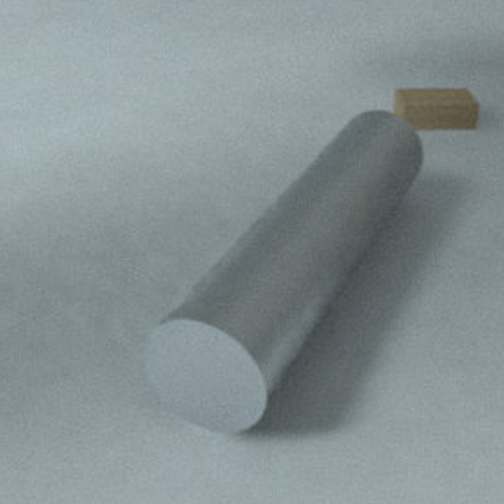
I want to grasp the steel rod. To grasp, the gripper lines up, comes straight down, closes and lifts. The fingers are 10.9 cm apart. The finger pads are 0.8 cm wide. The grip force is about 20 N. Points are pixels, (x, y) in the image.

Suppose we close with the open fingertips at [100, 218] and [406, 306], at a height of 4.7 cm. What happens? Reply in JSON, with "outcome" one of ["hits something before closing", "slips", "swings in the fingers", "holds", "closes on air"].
{"outcome": "closes on air"}
